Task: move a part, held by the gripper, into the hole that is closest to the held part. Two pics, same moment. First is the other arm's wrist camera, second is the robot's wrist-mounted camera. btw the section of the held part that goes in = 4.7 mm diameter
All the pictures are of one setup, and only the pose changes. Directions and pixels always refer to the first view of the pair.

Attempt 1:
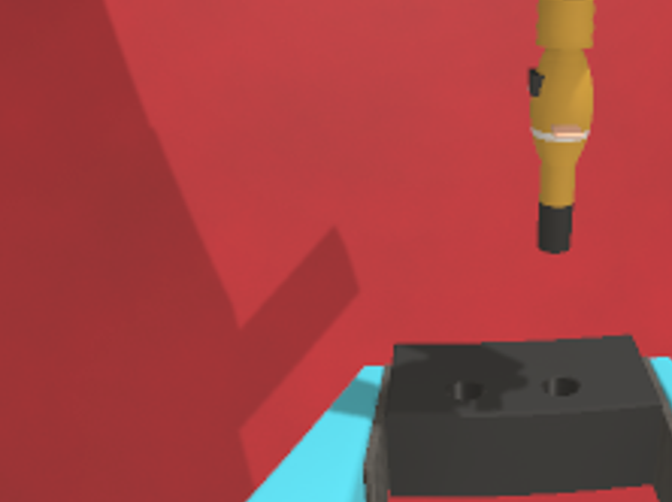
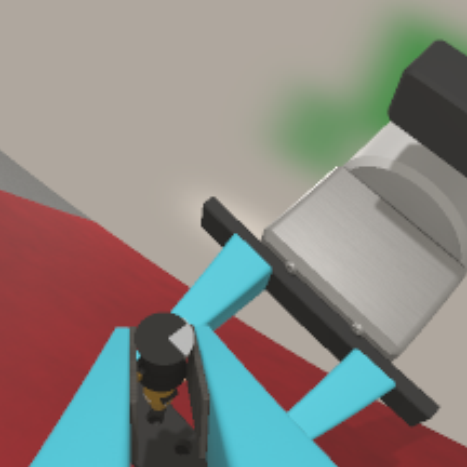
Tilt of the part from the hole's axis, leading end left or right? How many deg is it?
left, 2.6°

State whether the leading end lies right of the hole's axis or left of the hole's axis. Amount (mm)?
left, 1.5 mm
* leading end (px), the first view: x=553, y=247
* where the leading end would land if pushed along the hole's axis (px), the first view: x=550, y=383

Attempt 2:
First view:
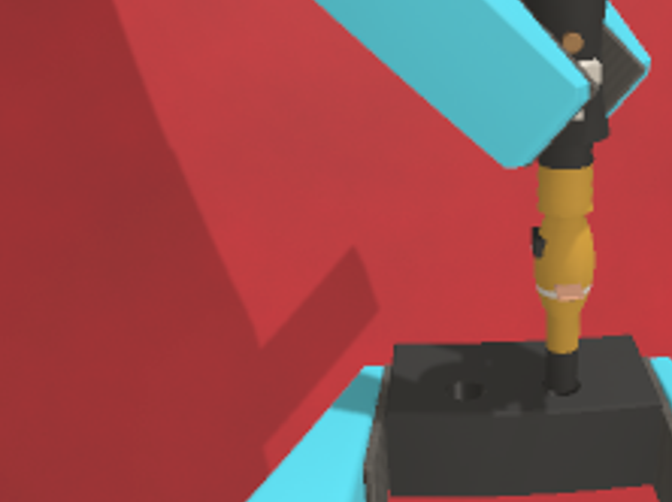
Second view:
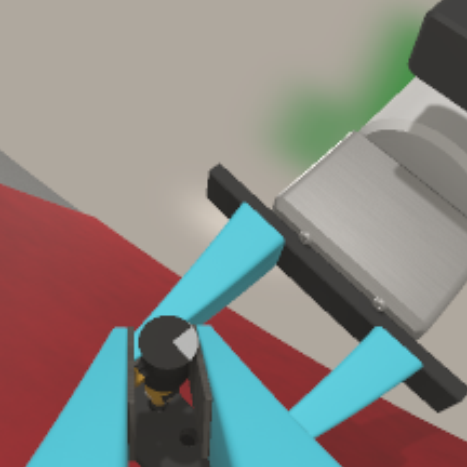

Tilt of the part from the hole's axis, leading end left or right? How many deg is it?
0.0°

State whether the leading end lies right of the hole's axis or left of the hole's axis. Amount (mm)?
0.0 mm
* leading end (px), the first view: x=560, y=385
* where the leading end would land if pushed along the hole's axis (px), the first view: x=560, y=385
